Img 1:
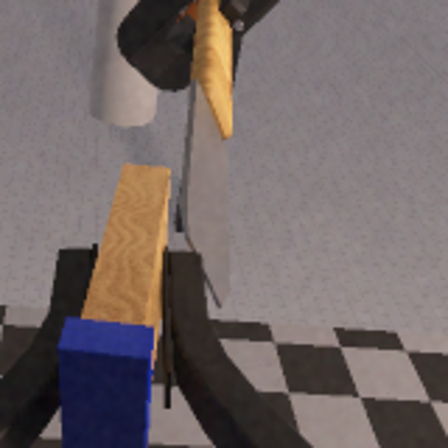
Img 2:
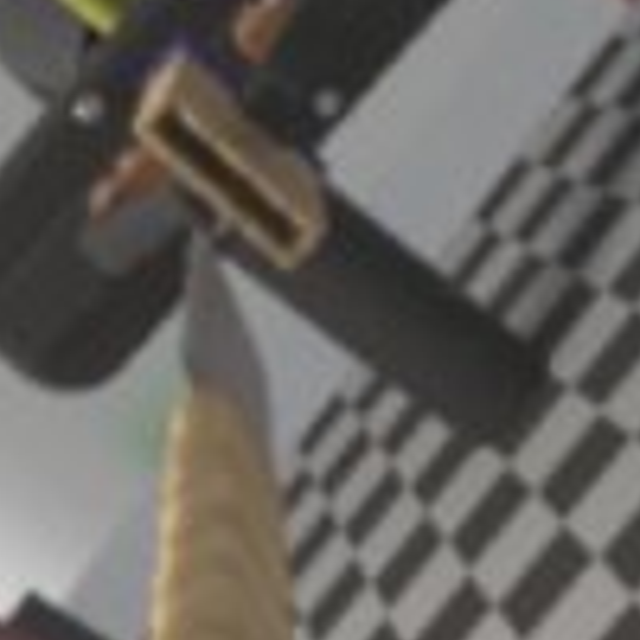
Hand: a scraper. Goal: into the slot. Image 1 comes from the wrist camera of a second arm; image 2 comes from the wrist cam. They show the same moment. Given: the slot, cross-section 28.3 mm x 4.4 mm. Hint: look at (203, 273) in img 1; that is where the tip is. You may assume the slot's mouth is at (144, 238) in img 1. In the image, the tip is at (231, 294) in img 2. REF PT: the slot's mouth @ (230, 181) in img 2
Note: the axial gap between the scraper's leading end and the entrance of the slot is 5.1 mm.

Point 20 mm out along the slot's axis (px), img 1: (154, 183)
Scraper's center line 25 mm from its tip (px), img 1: (206, 206)
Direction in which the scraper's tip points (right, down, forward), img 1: [-0.13, 0.53, -0.84]
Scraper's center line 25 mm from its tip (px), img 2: (230, 340)
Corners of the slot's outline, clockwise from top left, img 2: (170, 107), (307, 232), (287, 253), (151, 129)
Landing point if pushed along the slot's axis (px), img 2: (231, 285)
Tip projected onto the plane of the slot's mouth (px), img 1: (202, 289)
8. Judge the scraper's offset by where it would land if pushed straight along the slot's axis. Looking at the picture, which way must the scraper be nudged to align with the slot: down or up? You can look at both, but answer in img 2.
Up
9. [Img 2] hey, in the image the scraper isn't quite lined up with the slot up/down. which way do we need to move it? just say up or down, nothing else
up
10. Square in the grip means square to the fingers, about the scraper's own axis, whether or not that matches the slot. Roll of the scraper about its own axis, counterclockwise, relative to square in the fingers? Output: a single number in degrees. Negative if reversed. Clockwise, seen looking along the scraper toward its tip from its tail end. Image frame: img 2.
25
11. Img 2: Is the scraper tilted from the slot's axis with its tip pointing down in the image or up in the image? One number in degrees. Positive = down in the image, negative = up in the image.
1
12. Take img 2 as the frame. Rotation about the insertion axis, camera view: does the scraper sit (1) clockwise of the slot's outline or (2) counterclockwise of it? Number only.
1
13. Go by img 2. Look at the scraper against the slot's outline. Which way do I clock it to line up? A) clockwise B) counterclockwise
B
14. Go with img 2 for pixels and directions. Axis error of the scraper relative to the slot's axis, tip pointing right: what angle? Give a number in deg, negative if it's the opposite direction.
-1
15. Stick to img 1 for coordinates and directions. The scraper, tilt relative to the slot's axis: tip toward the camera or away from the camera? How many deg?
0 deg
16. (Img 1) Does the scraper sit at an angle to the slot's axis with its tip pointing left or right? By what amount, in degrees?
Right, 1 deg
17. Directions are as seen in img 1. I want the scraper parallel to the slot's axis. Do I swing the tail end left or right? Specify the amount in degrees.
Right, 1 deg
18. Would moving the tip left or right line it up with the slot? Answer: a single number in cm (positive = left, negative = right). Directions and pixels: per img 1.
1.25
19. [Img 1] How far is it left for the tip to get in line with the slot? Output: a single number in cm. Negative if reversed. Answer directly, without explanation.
1.25
